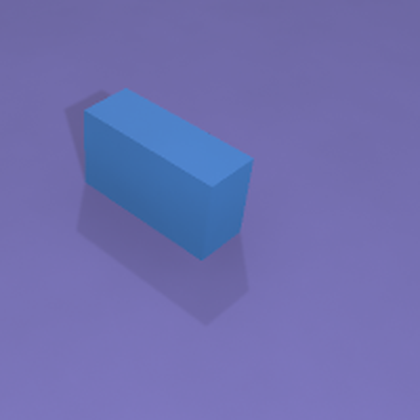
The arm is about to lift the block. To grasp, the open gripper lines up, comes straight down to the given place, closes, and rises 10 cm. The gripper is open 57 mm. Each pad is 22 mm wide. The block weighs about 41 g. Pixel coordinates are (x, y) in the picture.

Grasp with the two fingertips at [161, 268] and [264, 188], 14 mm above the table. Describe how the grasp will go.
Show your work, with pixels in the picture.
Way in: clear.
The fingers overlap it by 20 mm from their tips.
Width at the pads: 22 mm
Once gripped, the pads press on it head-on.
Weight: about 41 g
Center of mass: [162, 171], 27 mm horizontally from the middle of where it's gripped
The pads can hold that.
Answer: It's held firmly, and lifts cleanly.
